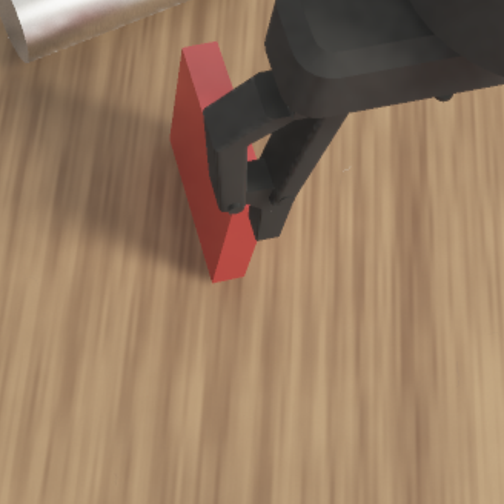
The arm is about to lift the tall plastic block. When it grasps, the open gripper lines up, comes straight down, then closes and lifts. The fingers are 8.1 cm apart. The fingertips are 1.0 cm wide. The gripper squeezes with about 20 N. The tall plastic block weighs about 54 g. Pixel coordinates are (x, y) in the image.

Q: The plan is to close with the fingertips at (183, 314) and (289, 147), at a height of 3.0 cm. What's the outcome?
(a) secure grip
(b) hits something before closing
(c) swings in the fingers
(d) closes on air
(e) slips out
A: a
